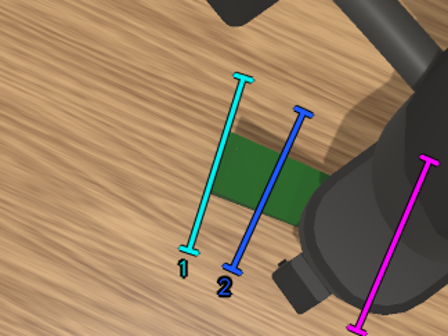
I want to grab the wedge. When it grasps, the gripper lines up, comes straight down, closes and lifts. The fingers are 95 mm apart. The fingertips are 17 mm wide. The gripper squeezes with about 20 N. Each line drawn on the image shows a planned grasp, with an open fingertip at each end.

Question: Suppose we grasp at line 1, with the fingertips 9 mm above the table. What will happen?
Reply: It's held firmly, and lifts cleanly.
